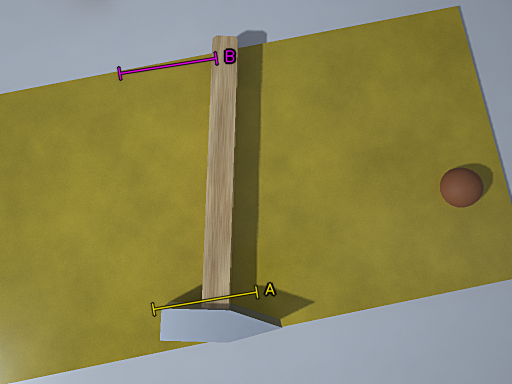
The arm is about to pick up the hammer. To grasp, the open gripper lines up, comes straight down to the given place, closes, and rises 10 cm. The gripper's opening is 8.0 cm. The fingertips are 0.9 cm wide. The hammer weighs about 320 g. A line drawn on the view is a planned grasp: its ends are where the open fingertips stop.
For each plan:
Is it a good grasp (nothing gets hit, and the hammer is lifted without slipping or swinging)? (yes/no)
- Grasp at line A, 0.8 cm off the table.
yes
